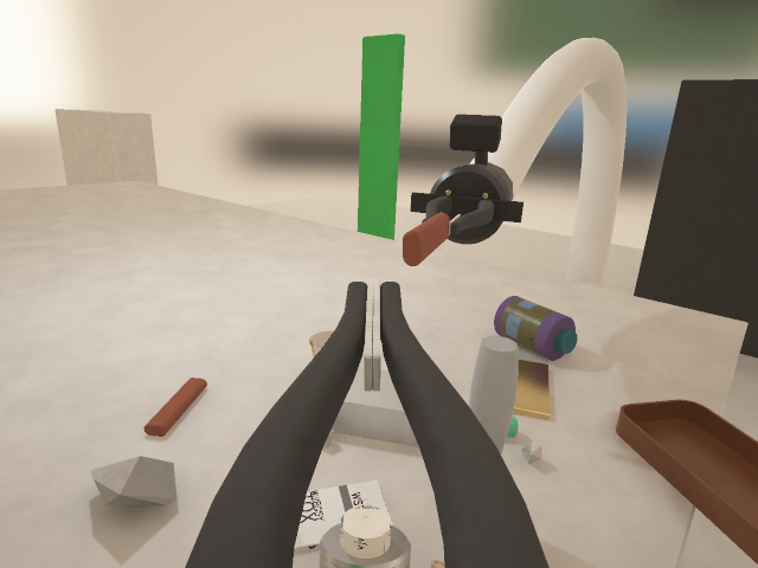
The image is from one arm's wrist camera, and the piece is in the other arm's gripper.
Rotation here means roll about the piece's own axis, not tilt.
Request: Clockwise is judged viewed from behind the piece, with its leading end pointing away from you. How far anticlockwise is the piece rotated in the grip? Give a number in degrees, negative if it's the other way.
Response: -5
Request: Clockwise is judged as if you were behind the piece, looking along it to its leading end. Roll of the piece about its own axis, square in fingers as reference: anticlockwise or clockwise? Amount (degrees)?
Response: clockwise, 5 deg
